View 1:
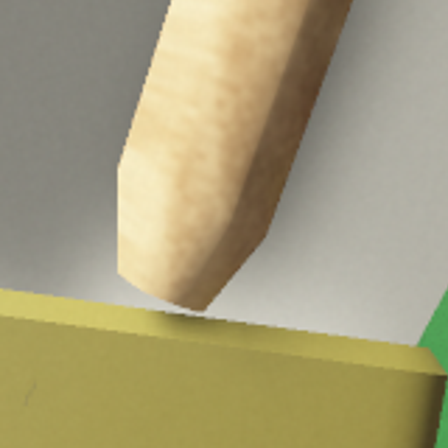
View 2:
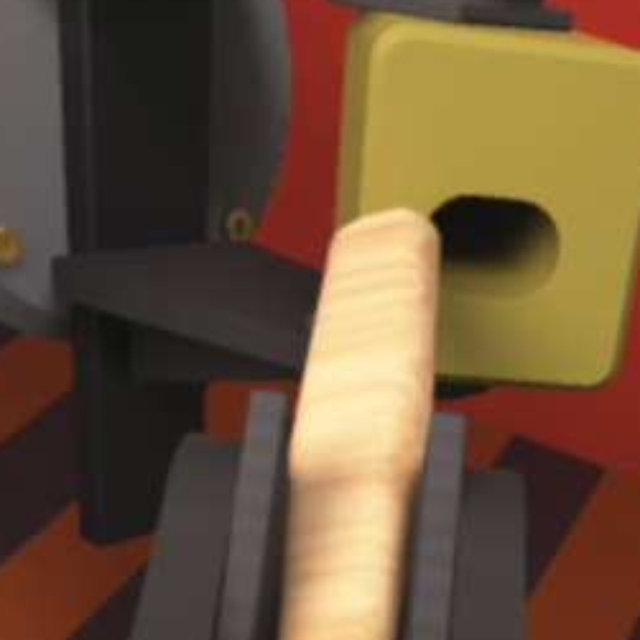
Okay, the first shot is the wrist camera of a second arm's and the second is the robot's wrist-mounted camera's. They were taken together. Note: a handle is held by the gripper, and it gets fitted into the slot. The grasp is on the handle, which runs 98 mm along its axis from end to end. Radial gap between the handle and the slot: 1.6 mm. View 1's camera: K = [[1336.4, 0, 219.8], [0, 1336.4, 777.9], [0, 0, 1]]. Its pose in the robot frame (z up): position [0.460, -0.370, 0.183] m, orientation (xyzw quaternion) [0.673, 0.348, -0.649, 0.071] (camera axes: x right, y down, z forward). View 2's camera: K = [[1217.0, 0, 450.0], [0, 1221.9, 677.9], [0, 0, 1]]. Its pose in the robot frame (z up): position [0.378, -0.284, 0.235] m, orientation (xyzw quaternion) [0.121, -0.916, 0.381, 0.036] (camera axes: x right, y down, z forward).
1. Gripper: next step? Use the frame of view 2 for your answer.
Tilt the handle's back end 8 degrees right and 12 degrees up in the image, pivoting on its leading end. Turn it 21 degrees clockwise, as seen from its back end. Shift the handle 10 mm right and 2 mm down in the image. Then slide it straight in.

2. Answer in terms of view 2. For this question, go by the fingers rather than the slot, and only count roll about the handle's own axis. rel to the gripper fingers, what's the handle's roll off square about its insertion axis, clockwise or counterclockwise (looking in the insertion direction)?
counterclockwise
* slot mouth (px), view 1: [173, 313]
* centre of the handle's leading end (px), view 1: [160, 291]
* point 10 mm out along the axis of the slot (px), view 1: [196, 107]
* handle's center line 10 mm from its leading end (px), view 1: [238, 62]
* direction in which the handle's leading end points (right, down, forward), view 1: [-0.36, 0.85, 0.40]
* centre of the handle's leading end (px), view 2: [387, 230]
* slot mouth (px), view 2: [490, 247]
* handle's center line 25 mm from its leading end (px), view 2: [369, 371]
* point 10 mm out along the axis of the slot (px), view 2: [509, 272]
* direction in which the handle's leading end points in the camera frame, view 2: [0.02, -0.69, 0.72]
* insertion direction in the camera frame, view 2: [-0.13, -0.52, 0.85]
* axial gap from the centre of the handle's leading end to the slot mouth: 1 mm
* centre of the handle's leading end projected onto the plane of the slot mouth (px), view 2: [386, 228]
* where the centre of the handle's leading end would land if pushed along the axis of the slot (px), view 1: [158, 310]
